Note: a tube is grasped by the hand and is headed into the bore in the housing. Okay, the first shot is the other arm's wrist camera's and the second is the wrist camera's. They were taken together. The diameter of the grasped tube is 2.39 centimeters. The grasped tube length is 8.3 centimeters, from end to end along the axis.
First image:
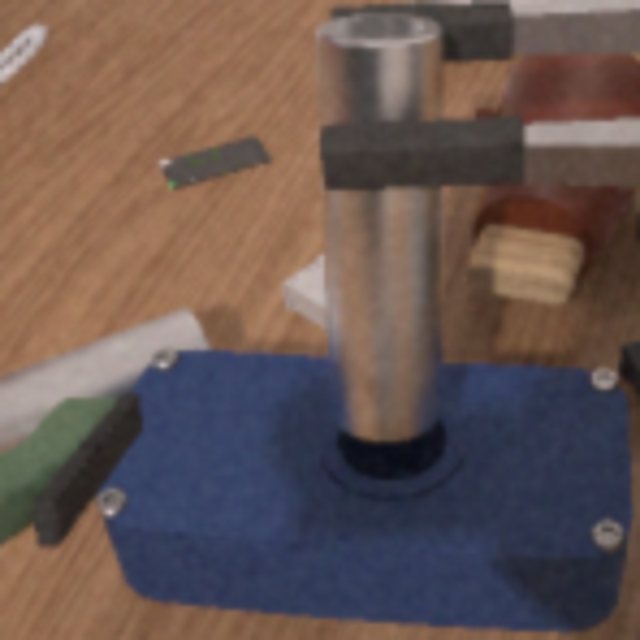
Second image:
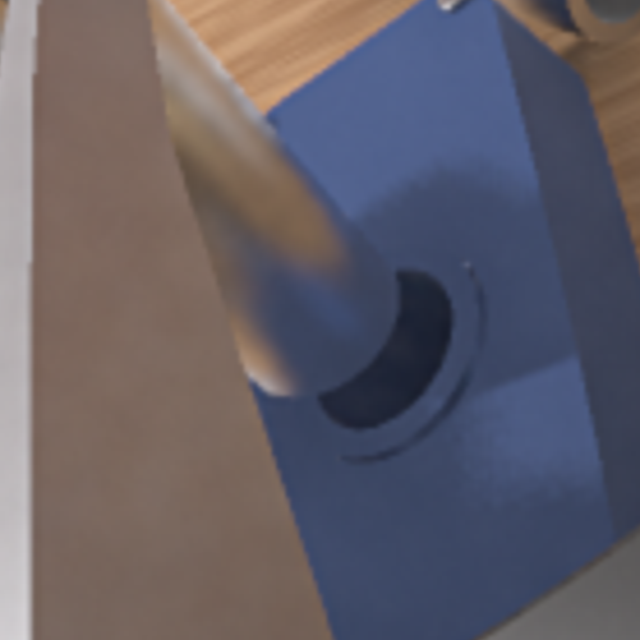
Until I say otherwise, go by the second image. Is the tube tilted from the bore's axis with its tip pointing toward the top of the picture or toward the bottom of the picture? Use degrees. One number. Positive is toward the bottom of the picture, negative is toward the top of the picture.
+10

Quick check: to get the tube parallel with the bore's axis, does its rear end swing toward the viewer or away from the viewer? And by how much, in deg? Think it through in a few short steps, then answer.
If it were straight, the tube would be seen about 51° from end-on
It's seen about 43° from end-on
Its rear end leans 51 - 43 = 8° toward the viewer, so its tip points away from the viewer
Answer: 8° away

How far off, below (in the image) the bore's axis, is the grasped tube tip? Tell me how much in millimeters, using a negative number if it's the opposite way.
+1.1
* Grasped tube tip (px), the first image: (387, 410)
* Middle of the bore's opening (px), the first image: (392, 439)
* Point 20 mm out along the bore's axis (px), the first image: (387, 374)
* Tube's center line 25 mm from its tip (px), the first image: (384, 307)
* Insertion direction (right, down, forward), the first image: [0.02, 0.81, 0.59]
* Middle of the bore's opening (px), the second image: (381, 348)
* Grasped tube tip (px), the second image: (319, 319)
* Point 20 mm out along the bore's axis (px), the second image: (284, 288)
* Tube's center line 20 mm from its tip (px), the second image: (244, 240)
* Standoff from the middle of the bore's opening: 11.1 mm
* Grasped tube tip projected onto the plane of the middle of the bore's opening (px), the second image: (371, 351)
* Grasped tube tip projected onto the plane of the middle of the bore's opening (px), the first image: (389, 445)

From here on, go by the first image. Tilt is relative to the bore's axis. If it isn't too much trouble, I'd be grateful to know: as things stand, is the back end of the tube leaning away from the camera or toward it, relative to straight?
Away
